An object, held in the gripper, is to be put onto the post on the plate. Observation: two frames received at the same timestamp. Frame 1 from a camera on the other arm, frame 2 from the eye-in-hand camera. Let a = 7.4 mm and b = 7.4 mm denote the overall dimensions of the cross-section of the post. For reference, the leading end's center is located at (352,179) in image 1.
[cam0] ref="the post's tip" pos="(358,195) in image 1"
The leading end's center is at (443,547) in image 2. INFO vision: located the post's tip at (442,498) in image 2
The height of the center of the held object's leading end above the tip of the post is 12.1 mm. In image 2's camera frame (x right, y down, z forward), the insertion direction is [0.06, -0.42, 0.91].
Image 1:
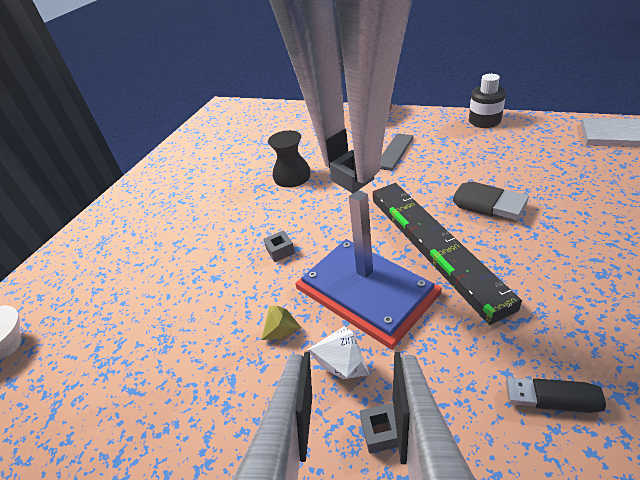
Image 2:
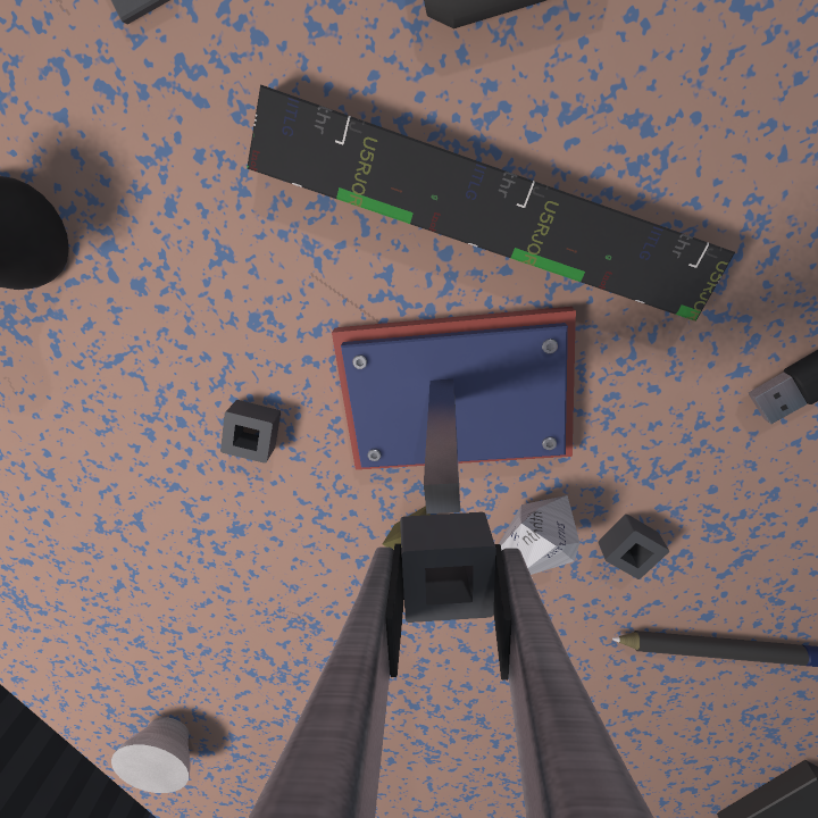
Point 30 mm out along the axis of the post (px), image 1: (354,146)
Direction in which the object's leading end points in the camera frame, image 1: [0.05, 0.69, 0.72]
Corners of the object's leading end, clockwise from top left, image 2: (399,515), (485,510), (483,578), (403,582)
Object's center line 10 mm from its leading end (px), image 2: (449,583)
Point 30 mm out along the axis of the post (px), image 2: (441,603)
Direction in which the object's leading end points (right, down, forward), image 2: [-0.04, -0.40, 0.91]
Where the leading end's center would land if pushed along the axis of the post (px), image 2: (443,511)
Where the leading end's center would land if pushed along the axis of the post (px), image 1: (354,198)

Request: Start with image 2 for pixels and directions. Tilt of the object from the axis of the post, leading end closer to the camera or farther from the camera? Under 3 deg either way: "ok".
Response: ok

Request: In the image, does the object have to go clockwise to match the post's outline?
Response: No.

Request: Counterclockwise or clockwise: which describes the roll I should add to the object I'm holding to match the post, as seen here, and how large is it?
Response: Counterclockwise, 4°.

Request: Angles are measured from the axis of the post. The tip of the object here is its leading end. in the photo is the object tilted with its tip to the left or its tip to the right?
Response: left

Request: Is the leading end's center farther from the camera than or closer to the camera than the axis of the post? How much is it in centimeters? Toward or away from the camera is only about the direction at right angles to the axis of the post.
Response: 0.33 cm farther

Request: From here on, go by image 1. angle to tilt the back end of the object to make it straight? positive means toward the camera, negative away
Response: -4°

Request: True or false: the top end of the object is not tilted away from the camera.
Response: True
